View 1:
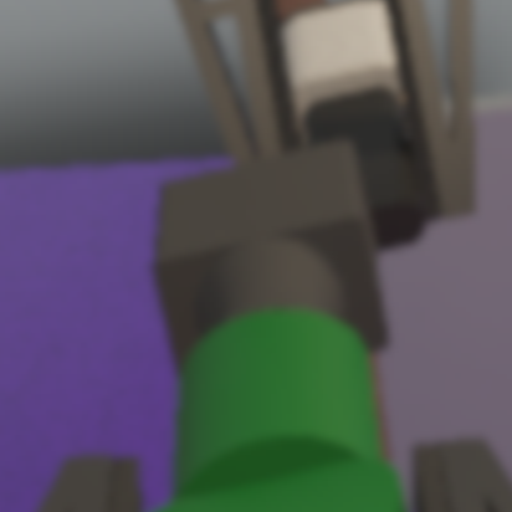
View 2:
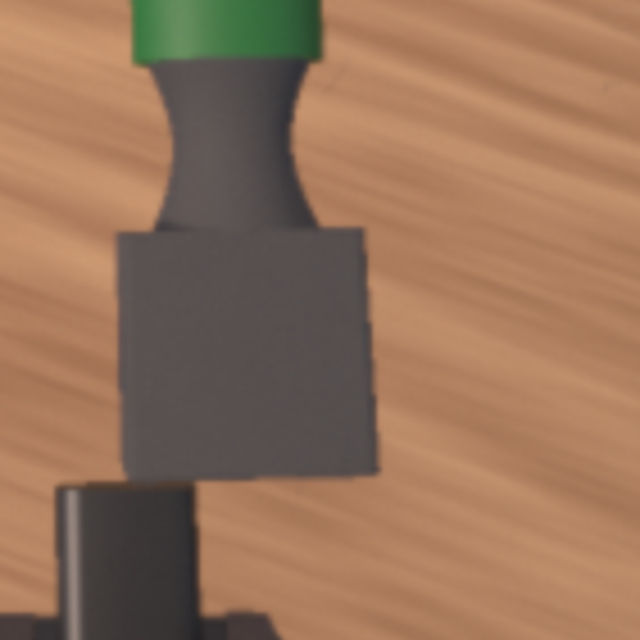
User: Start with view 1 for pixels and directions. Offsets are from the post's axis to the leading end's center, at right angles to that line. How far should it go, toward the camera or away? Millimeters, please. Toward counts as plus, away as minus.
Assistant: -2.9 mm
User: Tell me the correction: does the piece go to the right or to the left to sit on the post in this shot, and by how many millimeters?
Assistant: To the right, 10.2 millimeters
